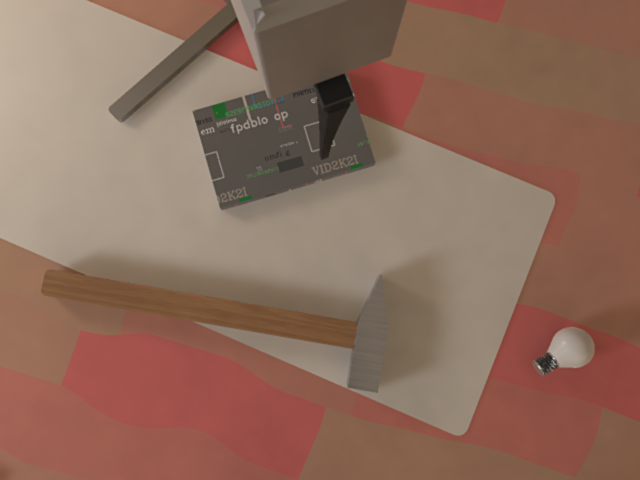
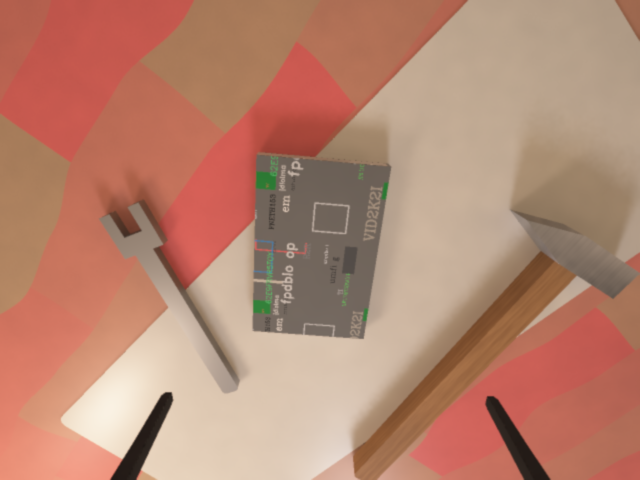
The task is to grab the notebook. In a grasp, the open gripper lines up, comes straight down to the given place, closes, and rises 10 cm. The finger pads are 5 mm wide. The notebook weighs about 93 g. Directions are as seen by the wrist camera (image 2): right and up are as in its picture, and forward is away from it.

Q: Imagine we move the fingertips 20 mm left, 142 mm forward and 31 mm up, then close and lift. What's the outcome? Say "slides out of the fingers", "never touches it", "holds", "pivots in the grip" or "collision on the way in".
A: collision on the way in
